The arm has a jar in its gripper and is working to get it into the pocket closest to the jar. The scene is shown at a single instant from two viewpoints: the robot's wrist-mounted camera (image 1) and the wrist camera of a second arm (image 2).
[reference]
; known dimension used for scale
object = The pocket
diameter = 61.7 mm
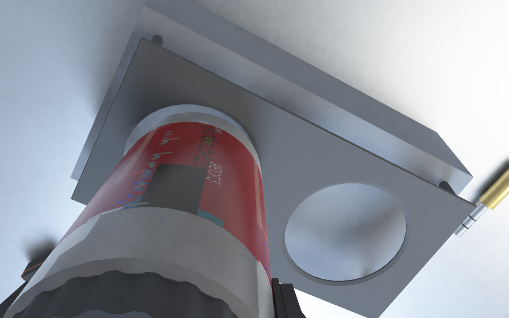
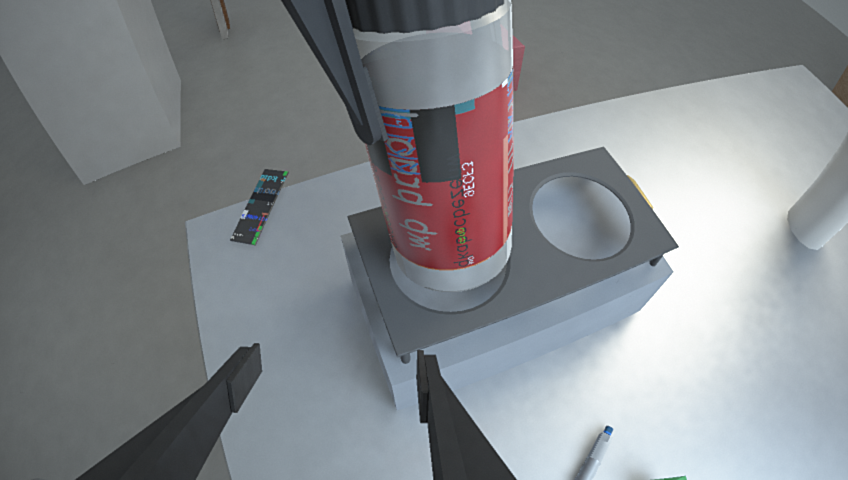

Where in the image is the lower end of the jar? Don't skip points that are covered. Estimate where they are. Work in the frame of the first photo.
(195, 176)
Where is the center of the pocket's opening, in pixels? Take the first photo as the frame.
(190, 167)
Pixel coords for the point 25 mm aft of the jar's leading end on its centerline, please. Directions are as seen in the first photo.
(188, 197)
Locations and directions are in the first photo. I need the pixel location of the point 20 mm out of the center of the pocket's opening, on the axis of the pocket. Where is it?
(186, 190)
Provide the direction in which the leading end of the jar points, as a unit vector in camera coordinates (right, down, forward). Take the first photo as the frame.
[-0.03, -0.31, 0.95]
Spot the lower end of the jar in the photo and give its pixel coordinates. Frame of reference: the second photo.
(452, 246)
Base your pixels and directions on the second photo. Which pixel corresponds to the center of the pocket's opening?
(448, 257)
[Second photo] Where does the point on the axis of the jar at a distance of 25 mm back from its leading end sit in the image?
(448, 212)
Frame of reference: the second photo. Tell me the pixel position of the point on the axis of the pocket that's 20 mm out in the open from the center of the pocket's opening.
(450, 235)
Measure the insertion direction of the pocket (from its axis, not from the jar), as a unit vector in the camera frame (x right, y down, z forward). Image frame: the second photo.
[-0.01, 0.56, 0.83]
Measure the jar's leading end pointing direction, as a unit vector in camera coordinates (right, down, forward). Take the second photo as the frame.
[0.12, 0.65, 0.75]
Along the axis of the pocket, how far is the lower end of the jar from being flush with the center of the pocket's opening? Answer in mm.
8 mm
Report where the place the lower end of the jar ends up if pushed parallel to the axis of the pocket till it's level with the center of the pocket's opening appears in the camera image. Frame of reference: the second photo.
(451, 254)
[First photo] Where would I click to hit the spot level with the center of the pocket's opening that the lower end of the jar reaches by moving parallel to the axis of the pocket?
(196, 167)
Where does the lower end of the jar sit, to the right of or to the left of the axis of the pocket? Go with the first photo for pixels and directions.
Right
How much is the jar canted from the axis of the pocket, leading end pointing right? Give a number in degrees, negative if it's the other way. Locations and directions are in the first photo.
2
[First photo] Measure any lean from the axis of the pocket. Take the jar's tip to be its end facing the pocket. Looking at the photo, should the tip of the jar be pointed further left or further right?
It should be pointed further left.
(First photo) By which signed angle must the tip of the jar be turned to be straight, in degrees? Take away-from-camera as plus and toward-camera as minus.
-10°
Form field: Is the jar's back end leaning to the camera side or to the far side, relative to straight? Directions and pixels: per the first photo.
The back end leans 10° to the camera side.
